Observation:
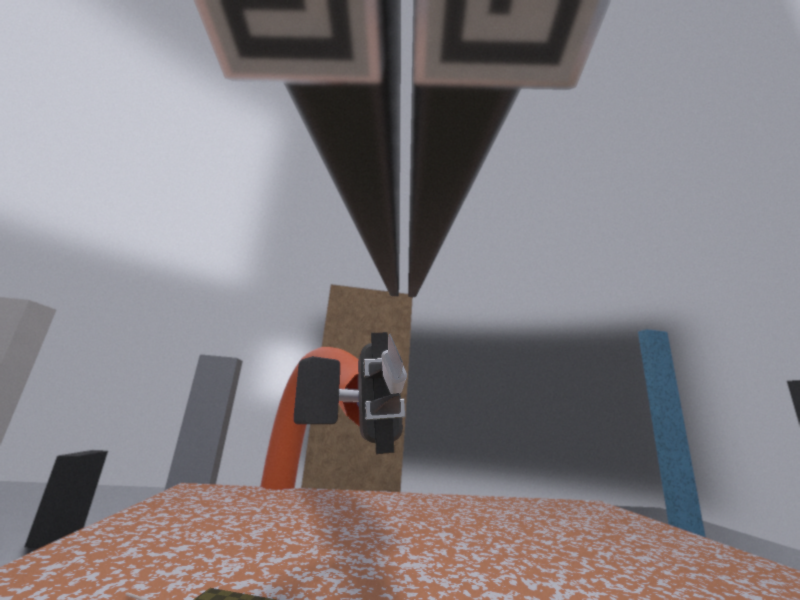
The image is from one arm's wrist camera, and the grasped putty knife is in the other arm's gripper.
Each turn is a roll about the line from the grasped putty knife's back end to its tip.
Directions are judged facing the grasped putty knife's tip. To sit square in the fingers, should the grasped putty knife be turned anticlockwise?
No
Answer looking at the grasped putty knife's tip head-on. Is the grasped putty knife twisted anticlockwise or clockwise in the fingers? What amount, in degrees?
20.0° anticlockwise
